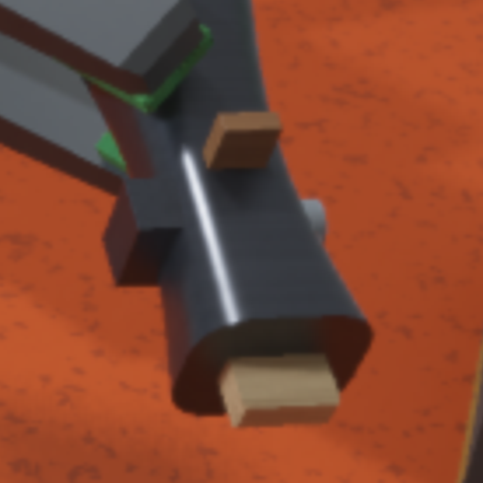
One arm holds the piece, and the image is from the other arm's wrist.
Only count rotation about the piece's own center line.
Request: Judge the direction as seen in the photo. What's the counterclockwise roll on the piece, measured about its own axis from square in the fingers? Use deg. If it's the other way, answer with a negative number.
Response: -32

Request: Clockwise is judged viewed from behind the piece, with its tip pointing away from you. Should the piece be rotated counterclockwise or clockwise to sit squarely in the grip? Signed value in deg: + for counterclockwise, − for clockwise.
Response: -32
